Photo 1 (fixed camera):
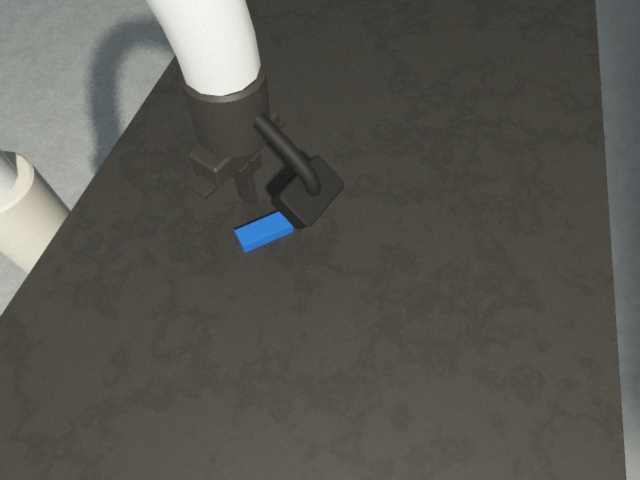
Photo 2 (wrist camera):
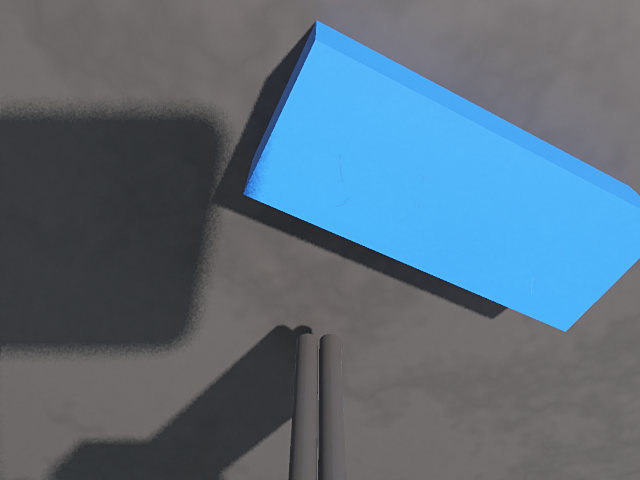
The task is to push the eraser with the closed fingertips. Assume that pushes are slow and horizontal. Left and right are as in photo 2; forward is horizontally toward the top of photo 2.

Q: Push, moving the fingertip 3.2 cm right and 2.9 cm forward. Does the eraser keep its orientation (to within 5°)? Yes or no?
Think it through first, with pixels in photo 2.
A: The push goes from (318, 378) to (524, 248).
In photo 2, it goes mostly right.
The center of mass is at (452, 190). Projected to the push's height, it's at (455, 196).
The push's line passes below the center of mass.
Pushing right, below the center of mass, turns it counterclockwise.
Answer: No
